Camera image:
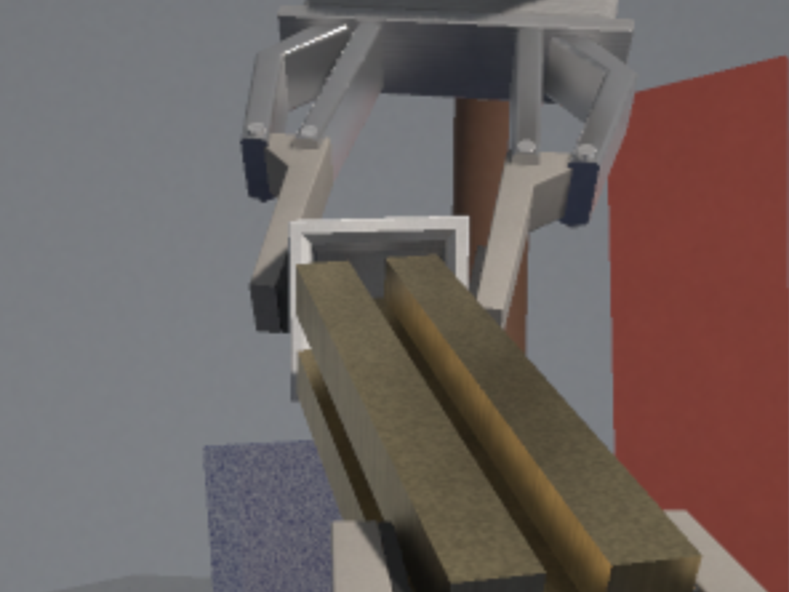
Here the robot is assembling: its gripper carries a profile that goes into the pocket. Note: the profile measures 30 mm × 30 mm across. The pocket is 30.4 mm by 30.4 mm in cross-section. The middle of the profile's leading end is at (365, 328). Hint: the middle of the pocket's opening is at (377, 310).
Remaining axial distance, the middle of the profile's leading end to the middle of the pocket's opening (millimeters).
Can't tell exactly when looking along the axis: roughly 6 to 30 mm. A side view would settle it.
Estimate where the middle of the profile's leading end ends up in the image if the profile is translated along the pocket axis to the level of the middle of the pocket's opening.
(366, 329)
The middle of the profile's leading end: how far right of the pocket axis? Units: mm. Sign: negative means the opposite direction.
-2
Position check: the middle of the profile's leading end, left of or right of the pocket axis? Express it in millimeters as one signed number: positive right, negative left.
-2
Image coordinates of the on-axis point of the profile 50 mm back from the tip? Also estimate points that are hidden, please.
(426, 435)
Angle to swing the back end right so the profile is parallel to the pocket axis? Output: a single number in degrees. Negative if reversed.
-14
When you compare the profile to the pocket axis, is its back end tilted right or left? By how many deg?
right, 14°
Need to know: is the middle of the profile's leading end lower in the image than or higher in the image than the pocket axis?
lower
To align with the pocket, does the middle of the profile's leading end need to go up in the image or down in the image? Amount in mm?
up, 4 mm
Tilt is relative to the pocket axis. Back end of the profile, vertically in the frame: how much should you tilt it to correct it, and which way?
23°, up
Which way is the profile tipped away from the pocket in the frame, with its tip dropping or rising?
rising
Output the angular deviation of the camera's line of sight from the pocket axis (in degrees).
3°
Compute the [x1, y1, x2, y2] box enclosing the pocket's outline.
[309, 238, 446, 380]
